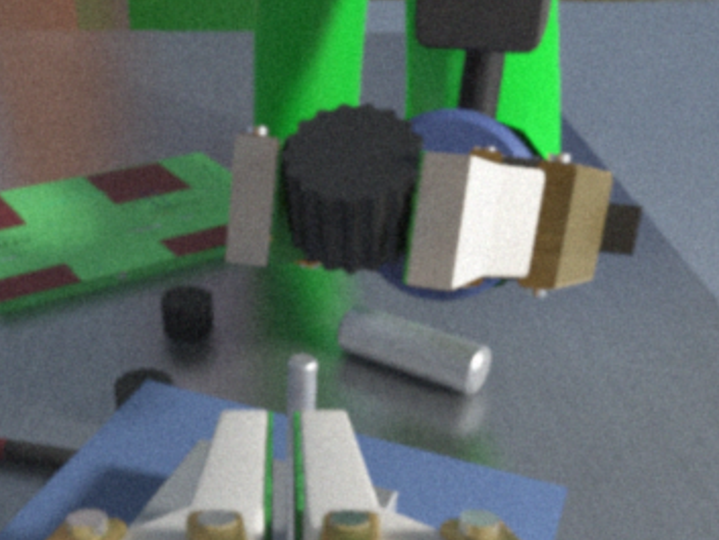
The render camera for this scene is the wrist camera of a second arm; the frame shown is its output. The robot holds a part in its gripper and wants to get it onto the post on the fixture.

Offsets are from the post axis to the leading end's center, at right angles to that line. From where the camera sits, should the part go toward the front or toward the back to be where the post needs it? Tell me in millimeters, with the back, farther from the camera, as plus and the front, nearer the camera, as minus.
+2.1 mm
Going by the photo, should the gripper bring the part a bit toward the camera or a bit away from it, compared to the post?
A bit away from the camera, 2.1 mm.
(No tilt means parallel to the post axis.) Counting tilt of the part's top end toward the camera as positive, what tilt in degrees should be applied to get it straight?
-22°
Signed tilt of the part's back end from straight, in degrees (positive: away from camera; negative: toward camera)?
-22°
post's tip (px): (302, 360)
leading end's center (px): (353, 224)
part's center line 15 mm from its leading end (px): (353, 160)
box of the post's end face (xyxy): [290, 353, 314, 366]
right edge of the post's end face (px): (314, 360)
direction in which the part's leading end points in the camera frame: [0.06, 0.49, 0.87]
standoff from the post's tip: 30.8 mm
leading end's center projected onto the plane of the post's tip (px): (343, 367)
